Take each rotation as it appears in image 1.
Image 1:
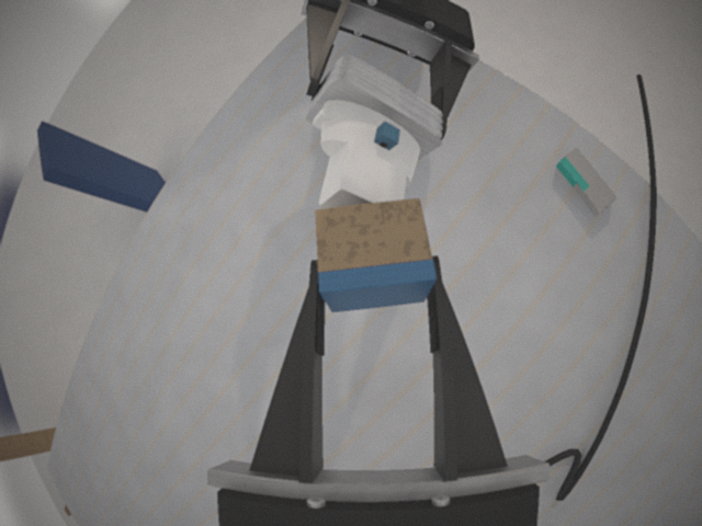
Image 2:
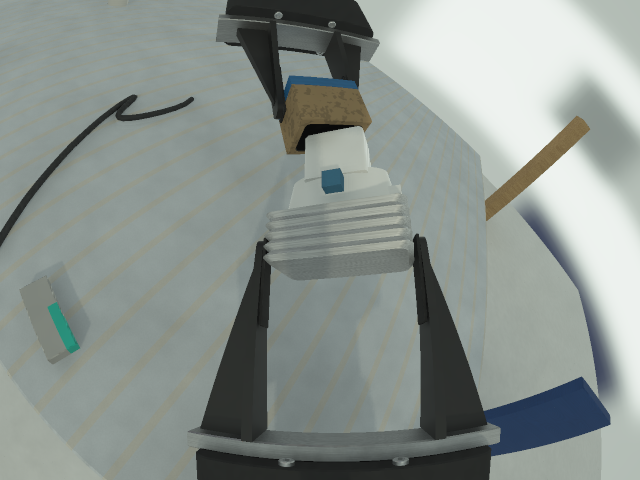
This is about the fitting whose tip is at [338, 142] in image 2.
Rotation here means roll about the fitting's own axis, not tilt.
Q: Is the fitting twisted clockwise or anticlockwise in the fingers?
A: clockwise
